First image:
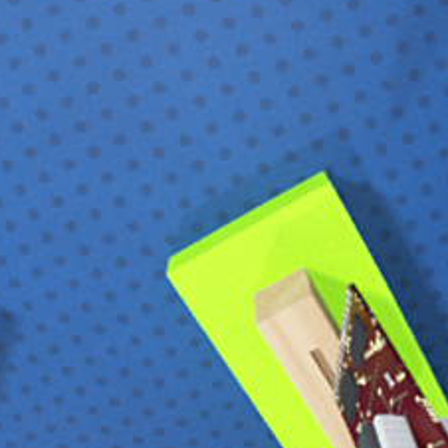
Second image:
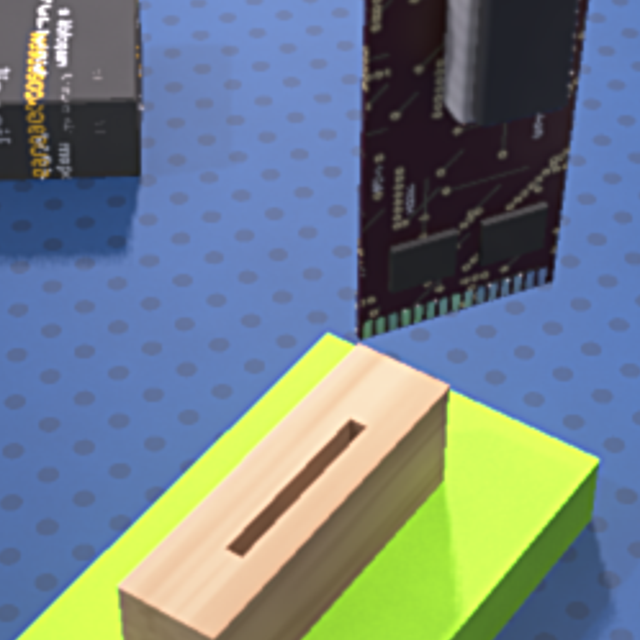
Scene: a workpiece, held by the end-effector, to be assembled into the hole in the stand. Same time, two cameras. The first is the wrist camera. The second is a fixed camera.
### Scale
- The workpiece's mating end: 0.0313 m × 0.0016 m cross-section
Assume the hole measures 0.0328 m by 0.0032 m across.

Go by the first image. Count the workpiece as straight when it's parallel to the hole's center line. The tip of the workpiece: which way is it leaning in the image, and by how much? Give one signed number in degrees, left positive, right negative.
6°
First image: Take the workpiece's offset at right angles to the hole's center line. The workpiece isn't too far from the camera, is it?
No, it isn't.
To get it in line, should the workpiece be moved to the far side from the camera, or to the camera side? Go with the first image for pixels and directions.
To the far side from the camera, 27.6 mm.
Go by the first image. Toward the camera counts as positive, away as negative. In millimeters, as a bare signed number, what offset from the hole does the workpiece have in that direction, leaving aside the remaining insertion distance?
27.6
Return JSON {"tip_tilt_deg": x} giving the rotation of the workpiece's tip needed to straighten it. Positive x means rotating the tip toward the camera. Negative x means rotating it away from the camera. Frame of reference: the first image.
{"tip_tilt_deg": -5}
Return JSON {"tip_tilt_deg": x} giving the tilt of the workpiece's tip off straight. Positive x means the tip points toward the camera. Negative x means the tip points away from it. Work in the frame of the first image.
{"tip_tilt_deg": 5}
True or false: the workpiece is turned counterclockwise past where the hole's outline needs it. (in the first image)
False
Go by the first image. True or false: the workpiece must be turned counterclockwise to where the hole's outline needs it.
True
